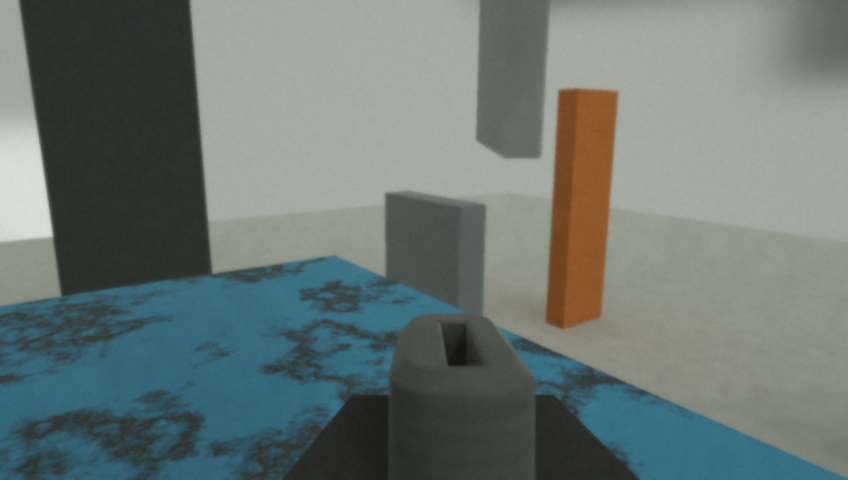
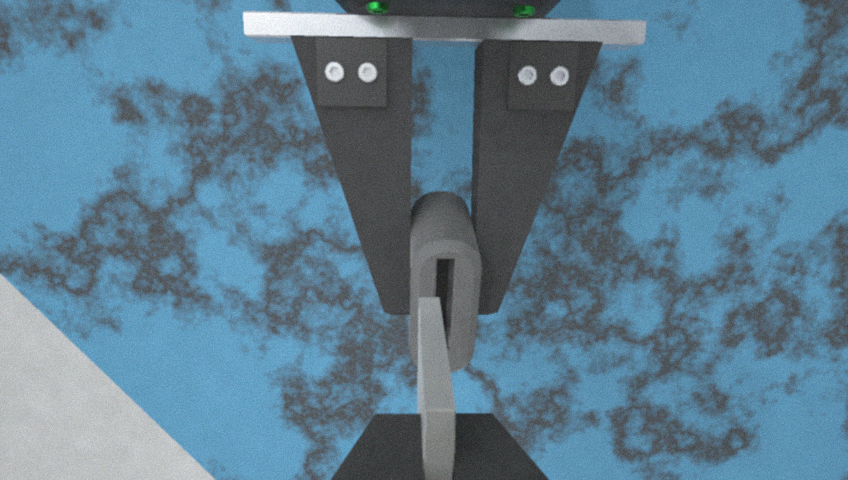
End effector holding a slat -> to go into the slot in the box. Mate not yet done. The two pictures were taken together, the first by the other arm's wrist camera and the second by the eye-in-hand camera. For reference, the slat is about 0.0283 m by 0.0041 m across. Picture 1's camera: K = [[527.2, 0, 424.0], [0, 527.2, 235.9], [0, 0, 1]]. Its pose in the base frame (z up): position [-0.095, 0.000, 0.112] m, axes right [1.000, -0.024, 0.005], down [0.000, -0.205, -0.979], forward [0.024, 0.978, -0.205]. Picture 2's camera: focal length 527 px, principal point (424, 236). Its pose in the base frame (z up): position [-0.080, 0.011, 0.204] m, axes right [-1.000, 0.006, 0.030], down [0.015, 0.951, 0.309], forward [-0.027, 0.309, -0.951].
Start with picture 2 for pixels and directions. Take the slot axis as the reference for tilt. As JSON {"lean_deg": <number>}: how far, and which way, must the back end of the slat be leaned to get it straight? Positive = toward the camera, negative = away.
{"lean_deg": -13}
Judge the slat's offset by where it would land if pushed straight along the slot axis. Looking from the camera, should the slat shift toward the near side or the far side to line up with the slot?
Far side
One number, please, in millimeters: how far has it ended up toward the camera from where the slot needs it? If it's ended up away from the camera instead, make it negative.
+6.2 mm
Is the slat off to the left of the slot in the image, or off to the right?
It's off to the left.
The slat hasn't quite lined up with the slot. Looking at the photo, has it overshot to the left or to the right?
It has overshot to the left.
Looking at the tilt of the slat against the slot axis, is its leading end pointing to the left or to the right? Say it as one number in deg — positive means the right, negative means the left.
-1
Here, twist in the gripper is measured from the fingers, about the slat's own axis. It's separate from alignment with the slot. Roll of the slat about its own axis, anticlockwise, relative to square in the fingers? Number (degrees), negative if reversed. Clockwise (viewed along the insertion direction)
0
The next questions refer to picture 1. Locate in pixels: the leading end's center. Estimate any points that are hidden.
(501, 148)
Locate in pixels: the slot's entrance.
(459, 339)
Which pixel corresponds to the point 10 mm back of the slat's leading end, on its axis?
(505, 67)
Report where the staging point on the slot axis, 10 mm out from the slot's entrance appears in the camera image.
(459, 268)
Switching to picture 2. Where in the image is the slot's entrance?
(443, 307)
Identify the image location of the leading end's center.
(427, 360)
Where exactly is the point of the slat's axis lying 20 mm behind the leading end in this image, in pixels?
(432, 420)
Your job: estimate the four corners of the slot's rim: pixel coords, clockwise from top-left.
(437, 259), (455, 259), (449, 350), (433, 350)
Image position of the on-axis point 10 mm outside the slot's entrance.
(446, 332)
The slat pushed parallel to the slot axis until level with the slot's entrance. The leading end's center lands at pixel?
(423, 288)
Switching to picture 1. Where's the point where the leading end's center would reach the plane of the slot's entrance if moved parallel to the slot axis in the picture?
(501, 348)
